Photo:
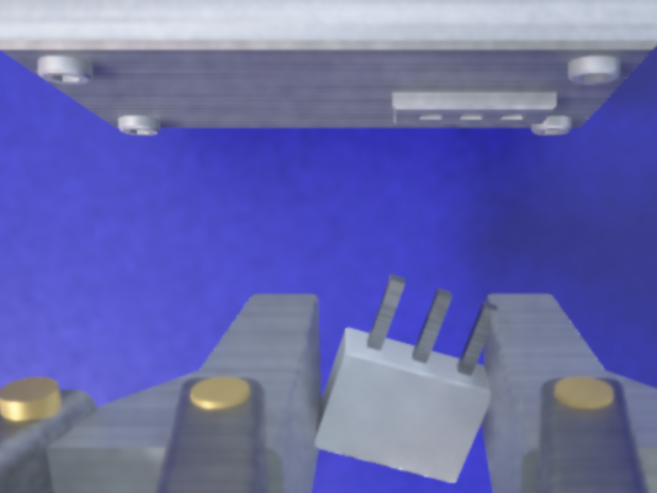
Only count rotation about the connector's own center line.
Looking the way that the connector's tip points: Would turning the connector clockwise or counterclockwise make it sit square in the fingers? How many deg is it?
Counterclockwise, 2°
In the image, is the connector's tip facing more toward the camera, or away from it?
Toward
